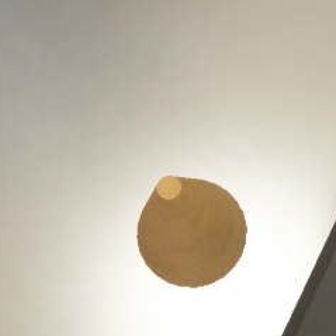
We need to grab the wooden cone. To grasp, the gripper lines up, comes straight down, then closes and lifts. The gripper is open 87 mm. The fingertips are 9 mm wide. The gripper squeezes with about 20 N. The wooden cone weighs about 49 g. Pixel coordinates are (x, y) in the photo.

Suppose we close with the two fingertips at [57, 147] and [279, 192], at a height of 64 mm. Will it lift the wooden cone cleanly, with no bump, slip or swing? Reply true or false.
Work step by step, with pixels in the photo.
Way in: clear.
The fingers overlap it by 11 mm from their tips.
They only catch its edge, so the first finger pushes it aside.
Answer: false
